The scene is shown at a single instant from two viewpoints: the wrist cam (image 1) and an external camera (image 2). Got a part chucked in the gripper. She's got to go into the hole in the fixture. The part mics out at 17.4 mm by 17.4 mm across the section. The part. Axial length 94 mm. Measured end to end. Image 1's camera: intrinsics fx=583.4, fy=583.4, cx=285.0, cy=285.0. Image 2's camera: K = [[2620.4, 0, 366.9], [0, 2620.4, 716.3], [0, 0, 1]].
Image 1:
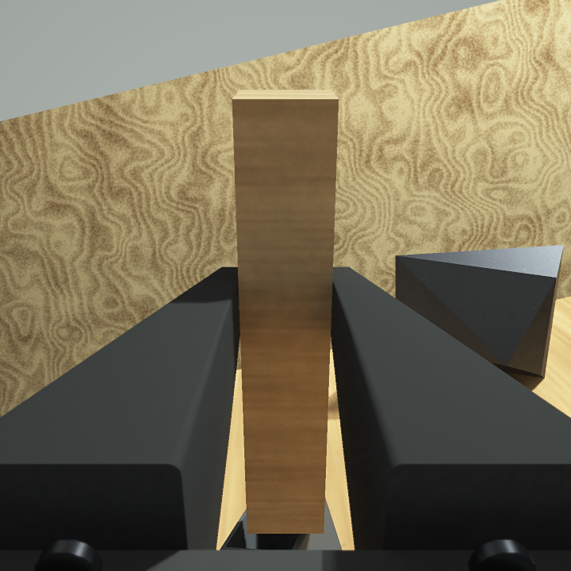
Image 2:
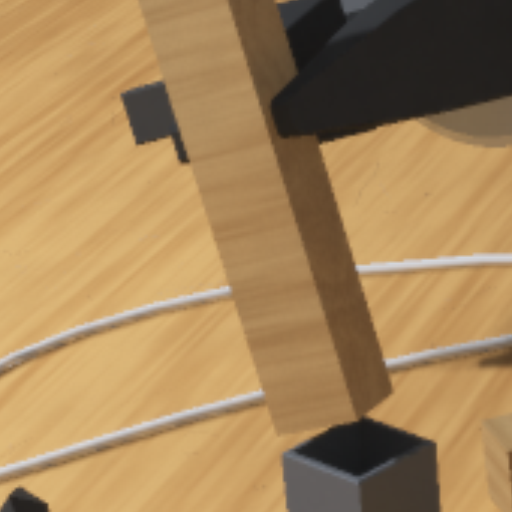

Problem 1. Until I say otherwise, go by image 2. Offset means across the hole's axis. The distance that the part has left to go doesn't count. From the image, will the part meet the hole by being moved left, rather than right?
No

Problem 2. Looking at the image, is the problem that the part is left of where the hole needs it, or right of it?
It's left of it.

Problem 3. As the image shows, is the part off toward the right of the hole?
No

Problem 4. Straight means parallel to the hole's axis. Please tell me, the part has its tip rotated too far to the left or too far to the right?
Too far to the right.

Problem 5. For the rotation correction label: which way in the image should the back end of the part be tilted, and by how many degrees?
Right, 12°

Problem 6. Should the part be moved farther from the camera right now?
No

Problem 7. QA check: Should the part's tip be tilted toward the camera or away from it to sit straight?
The tip should be tilted 14° away from the camera.

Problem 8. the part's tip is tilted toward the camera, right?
yes

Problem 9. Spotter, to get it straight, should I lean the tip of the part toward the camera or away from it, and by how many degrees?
Away from the camera, 14°
